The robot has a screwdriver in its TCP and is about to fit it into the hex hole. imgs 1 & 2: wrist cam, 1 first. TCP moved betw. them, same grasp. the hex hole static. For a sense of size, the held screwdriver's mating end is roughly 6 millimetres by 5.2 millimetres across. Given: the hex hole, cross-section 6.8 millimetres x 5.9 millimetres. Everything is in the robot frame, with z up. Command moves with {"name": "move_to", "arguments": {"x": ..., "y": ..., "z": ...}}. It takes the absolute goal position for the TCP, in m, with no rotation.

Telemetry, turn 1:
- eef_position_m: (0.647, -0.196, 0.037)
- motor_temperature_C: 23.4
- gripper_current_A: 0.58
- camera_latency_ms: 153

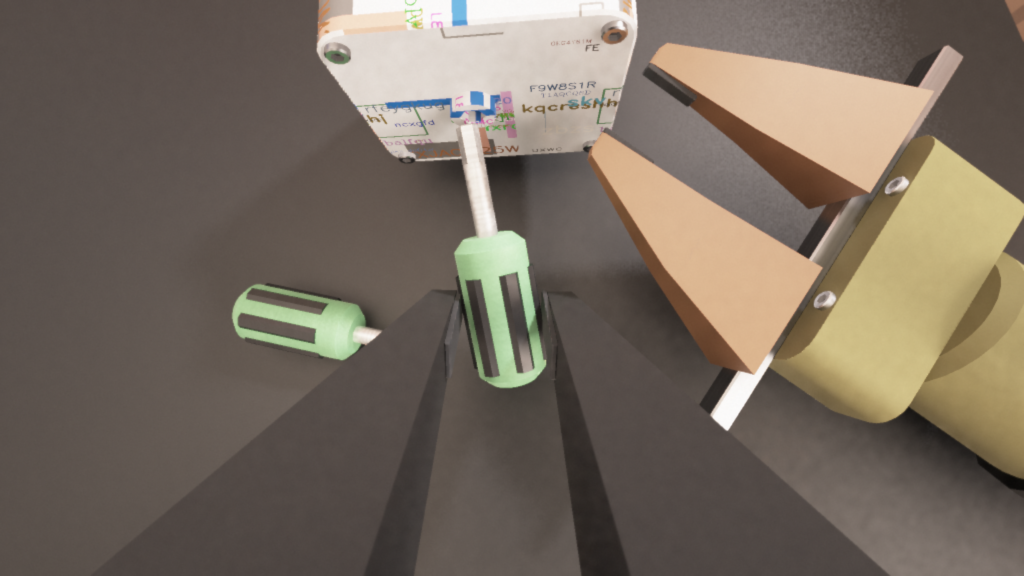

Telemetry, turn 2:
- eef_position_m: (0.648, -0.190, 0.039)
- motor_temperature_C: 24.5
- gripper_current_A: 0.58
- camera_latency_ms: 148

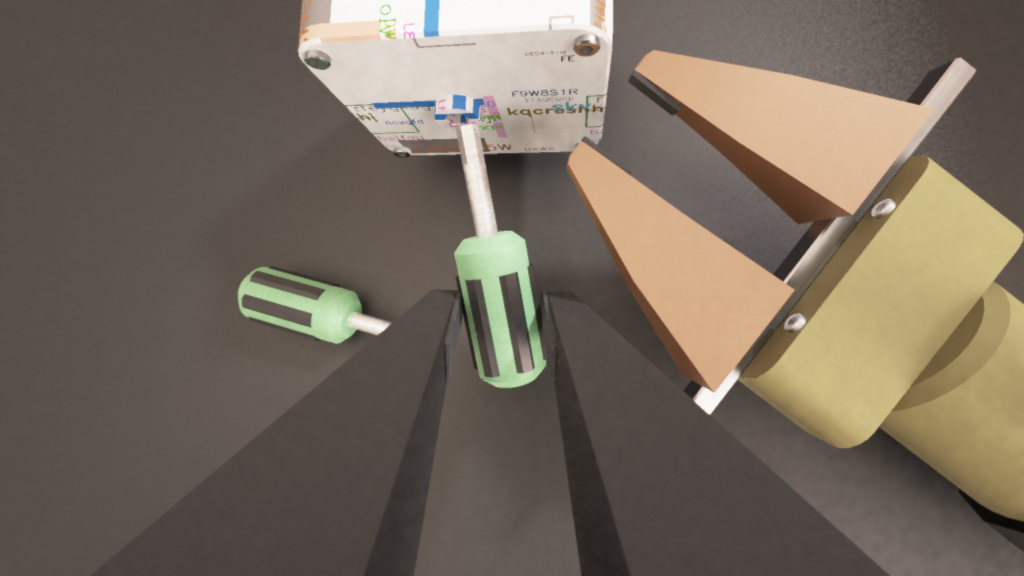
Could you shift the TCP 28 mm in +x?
{"name": "move_to", "arguments": {"x": 0.676, "y": -0.190, "z": 0.039}}

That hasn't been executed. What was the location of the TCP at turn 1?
(0.647, -0.196, 0.037)
